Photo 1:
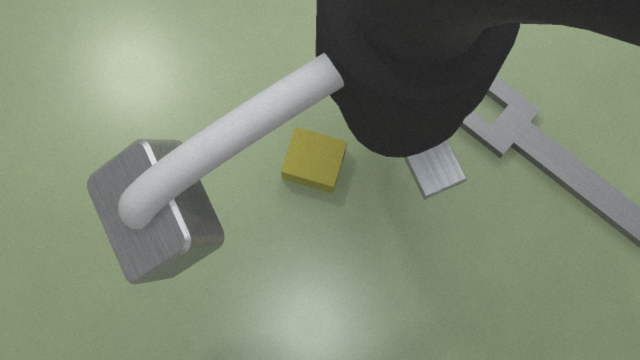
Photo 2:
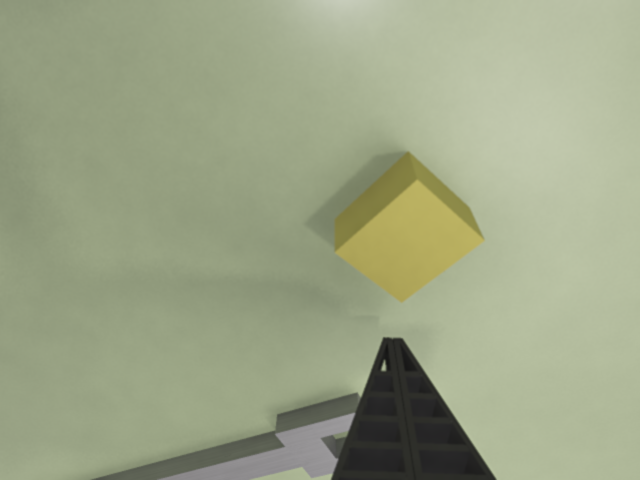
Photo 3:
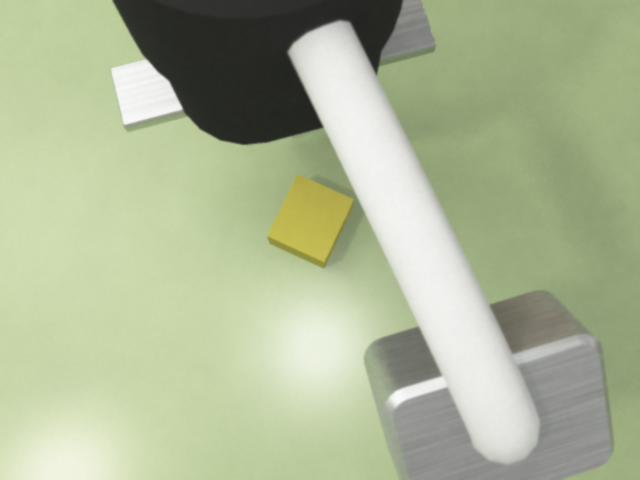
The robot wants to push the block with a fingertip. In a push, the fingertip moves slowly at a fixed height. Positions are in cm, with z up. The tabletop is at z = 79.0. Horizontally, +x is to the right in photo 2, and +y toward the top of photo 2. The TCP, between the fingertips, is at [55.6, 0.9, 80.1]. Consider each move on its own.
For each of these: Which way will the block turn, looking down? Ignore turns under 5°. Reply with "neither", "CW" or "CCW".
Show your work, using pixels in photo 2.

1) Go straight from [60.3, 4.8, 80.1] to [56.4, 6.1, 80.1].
Center of mass: [404, 229]
Path: [597, 235] to [442, 187]
Looking along the push, its line passes 1.5 cm right of the center of mass.
Pushing on the right turns it counterclockwise.
Answer: CCW

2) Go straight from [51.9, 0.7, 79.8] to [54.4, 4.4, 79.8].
Center of mass: [404, 229]
Path: [264, 341] to [356, 239]
Looking along the push, its line passes 0.8 cm left of the center of mass.
Pushing on the left turns it clockwise.
Answer: CW

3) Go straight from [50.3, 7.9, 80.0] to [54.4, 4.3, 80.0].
Center of mass: [404, 229]
Path: [171, 106] to [353, 247]
Looking along the push, its line passes 1.2 cm right of the center of mass.
Pushing on the right turns it counterclockwise.
Answer: CCW

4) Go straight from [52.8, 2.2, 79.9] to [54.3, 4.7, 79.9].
Center of mass: [404, 229]
Path: [293, 304] to [349, 231]
Looking along the push, its line passes 1.2 cm left of the center of mass.
Pushing on the left turns it clockwise.
Answer: CW

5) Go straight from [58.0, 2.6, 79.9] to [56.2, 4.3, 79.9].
Center of mass: [404, 229]
Path: [483, 298] to [423, 248]
The line of the push goes through the center of mass.
That leaves almost no lever to turn it.
Answer: neither

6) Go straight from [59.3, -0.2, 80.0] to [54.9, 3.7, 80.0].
Center of mass: [404, 229]
Path: [509, 370] to [373, 266]
Looking along the push, its line passes 1.3 cm left of the center of mass.
Pushing on the left turns it clockwise.
Answer: CW

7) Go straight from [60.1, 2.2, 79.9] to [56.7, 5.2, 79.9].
Center of mass: [404, 229]
Path: [556, 310] to [451, 216]
Looking along the push, its line passes 1.1 cm right of the center of mass.
Pushing on the right turns it counterclockwise.
Answer: CCW

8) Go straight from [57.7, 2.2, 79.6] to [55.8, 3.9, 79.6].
Center of mass: [404, 229]
Path: [467, 301] to [406, 251]
Looking along the push, its line passes 0.5 cm left of the center of mass.
Pushing on the left turns it clockwise.
Answer: CW
